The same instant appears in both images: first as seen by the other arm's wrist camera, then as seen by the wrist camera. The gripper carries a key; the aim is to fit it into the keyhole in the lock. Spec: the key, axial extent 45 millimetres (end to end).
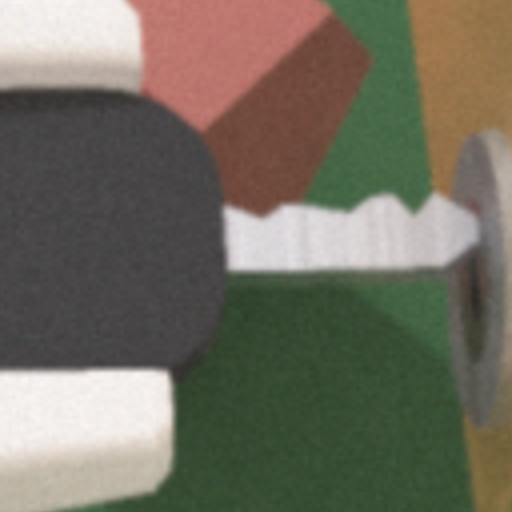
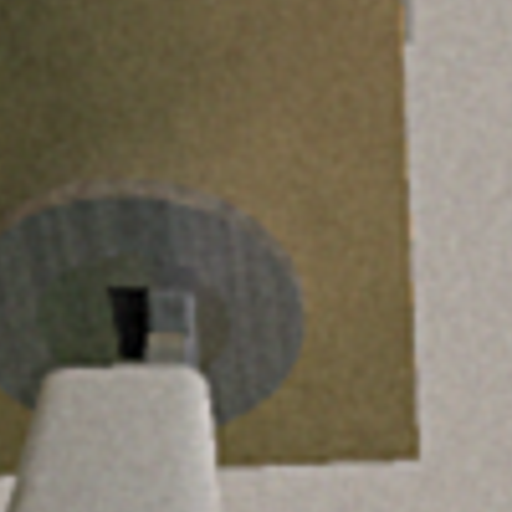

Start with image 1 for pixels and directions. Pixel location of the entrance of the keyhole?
(474, 281)
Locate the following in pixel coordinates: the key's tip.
(475, 236)
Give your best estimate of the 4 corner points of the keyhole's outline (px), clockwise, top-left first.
(472, 233), (482, 312), (477, 329), (466, 252)
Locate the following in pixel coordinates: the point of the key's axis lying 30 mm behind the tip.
(76, 244)
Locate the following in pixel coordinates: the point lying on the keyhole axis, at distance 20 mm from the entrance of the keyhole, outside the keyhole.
(211, 292)
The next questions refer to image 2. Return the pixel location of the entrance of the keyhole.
(133, 324)
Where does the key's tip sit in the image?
(176, 300)
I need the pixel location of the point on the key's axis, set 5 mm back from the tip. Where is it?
(172, 355)
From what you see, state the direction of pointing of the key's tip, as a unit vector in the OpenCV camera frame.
[-0.04, -0.72, 0.70]
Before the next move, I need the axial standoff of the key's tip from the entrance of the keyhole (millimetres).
0.2 mm
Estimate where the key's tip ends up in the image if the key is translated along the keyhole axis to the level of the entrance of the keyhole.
(176, 299)
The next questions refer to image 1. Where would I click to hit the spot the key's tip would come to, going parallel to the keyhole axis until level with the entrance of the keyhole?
(477, 236)
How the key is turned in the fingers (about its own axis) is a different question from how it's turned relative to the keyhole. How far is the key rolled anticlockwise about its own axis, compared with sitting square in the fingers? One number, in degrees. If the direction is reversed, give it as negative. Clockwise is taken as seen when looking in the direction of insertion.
0
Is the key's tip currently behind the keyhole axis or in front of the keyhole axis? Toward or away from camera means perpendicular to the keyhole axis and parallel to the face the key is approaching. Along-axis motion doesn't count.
in front
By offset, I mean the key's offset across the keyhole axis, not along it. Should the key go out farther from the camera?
Yes
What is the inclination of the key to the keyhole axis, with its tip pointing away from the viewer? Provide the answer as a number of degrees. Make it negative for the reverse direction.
-1
